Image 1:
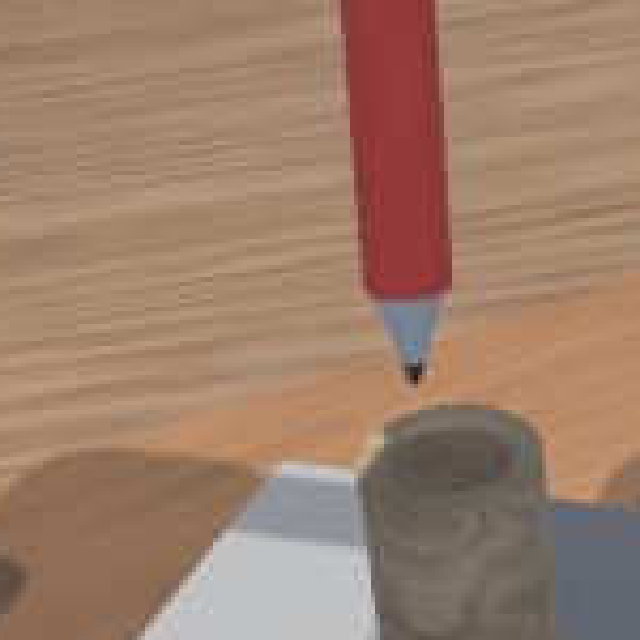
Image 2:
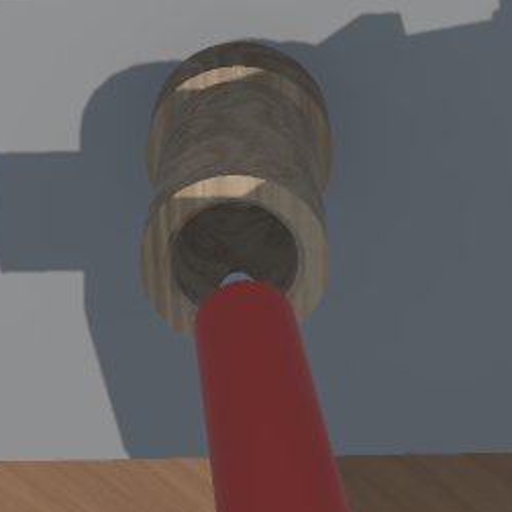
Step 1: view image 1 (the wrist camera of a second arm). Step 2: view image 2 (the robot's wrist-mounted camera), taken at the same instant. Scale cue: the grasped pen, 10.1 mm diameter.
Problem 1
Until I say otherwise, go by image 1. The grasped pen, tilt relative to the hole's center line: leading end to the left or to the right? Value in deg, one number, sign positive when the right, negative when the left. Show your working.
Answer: Leading end at (415, 383)
30 mm back along its center line: (397, 131)
If it were straight, that would be at (386, 141)
The difference has a component of 11.9 px to the right
At about 9.38 px/mm, that's 11.9 / 9.38 = 1.3 mm
Its rear end leans asin(1.3 / 30) = 2° that way, so its leading end points to the left
=> -2

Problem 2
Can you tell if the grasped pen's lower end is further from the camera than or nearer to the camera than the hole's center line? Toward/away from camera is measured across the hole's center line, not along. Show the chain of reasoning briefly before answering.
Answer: Image 1: leading end at (415, 383), hole at (449, 454)
Image 2: leading end at (234, 272), hole at (234, 263)
Let g be the gap along the axis, d the offset away from image 1's camera, and s the offset to the right in image 1
s ≈ -2.9 mm
In image 1 it looks 8.4 mm out along the axis: 0.84 g + 0.55 d = 8.4
In image 2 it looks 0.0 mm across the axis (right is positive): 0.88 d + 0.48 s = 0.0
Solving: g = 9.0 mm, d = 1.6 mm
=> Further

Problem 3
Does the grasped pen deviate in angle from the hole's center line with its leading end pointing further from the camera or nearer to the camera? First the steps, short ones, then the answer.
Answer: If it were straight, the grasped pen would be seen about 59° from end-on
It's seen about 65° from end-on
Its rear end leans 65 - 59 = 6° further from the camera, so its leading end points nearer to the camera
=> Nearer

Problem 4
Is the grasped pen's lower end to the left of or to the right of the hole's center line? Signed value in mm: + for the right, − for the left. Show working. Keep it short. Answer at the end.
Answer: Leading end at (415, 383), hole at (449, 454)
Gap along the axis ≈ 9.0 mm
Pushed straight in, it lands at (423, 450)
Its miss has a component of 25.6 px to the left
Scale that way ≈ 8.73 px/mm
Offset = 25.6 / 8.73 = 2.9 mm
=> -2.9
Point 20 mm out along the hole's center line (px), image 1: (432, 301)
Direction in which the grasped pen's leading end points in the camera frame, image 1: [0.04, 0.94, 0.34]
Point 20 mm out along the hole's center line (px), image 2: (231, 351)
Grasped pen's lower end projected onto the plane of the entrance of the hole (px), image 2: (235, 236)

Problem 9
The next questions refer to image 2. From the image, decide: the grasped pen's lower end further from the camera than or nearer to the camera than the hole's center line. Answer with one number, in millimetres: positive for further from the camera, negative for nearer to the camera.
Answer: -3.3

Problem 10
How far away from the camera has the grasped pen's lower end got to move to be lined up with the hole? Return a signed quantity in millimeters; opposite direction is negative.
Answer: 3.3
